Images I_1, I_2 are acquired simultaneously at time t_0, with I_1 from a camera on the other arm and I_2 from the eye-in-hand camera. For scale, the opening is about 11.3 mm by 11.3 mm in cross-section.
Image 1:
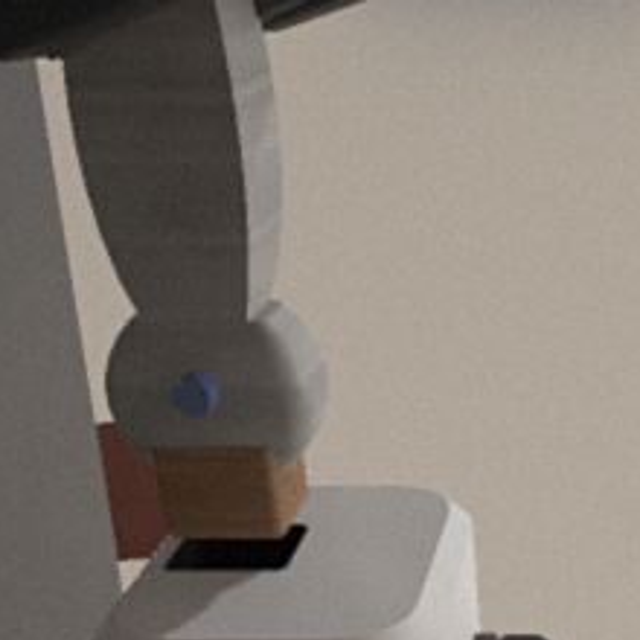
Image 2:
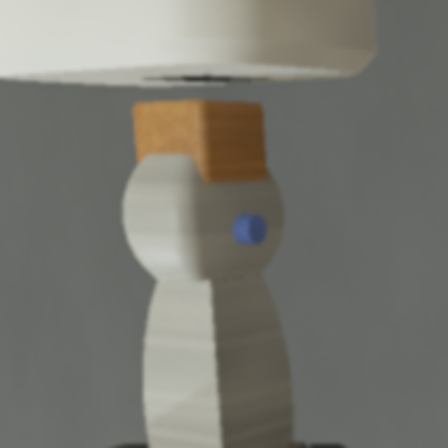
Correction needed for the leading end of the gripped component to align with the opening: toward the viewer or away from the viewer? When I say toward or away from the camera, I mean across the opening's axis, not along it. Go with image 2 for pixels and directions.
toward
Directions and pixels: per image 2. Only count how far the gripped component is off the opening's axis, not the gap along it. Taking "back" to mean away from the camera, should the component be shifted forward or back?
forward
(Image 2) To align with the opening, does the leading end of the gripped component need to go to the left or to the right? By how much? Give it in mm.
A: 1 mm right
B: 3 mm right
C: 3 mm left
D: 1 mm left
A
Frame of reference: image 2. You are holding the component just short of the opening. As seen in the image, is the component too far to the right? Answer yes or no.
No
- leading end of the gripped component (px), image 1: [240, 516]
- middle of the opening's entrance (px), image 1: [238, 547]
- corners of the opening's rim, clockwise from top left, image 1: [194, 523], [311, 523], [284, 572], [159, 572]
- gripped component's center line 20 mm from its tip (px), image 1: [207, 302]
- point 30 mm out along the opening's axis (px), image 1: [186, 216]
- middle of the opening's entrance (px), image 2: [207, 79]
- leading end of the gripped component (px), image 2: [198, 102]
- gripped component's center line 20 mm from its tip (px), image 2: [211, 281]
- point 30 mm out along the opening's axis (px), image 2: [225, 345]
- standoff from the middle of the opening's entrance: 2 mm
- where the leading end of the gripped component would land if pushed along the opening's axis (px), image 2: [196, 79]
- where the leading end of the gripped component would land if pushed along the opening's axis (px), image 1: [244, 541]
